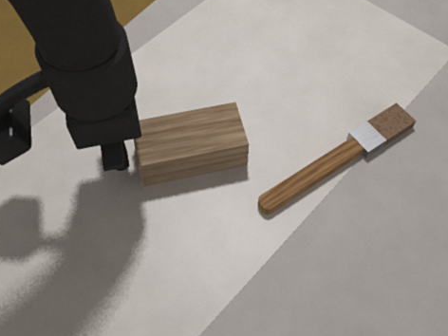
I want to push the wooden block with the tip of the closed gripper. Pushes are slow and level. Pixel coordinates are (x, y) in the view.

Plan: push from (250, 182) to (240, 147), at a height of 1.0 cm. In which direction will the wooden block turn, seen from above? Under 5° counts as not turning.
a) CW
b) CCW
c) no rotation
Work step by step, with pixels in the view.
In the view, it goes mostly up.
The center of mass is at (190, 143). Projected to the push's height, it's at (190, 149).
The push's line passes right of the center of mass.
Pushing up, right of the center of mass, turns it counterclockwise.
Answer: b
